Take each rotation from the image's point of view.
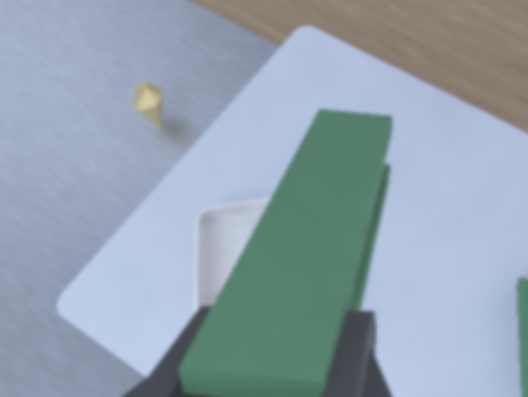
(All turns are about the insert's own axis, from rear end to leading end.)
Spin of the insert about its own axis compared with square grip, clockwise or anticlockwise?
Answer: clockwise
